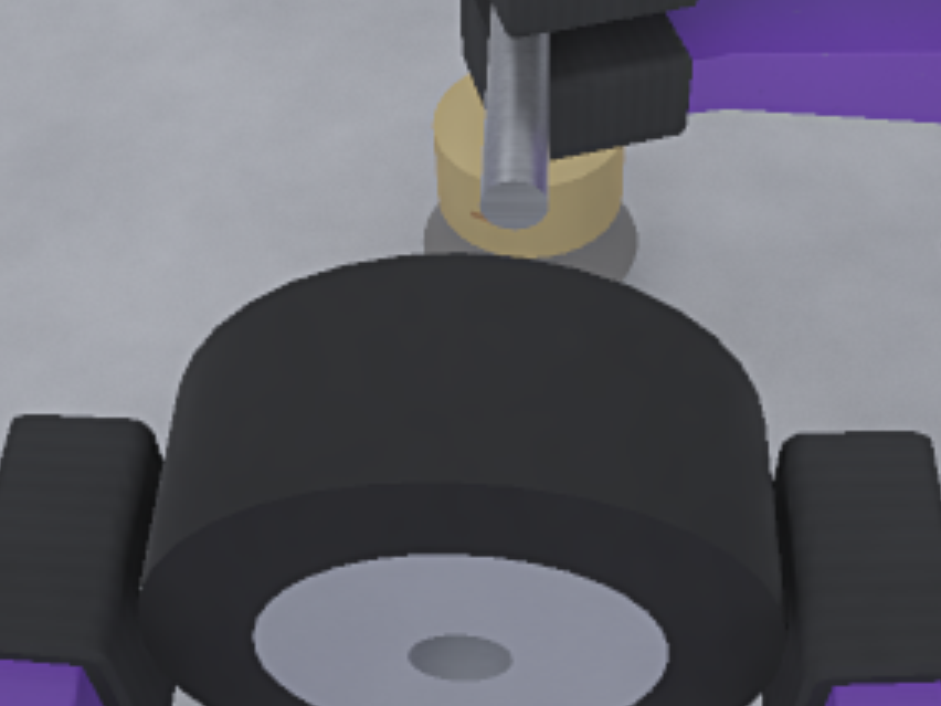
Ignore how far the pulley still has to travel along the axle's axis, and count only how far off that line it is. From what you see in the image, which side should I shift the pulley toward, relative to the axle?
The right
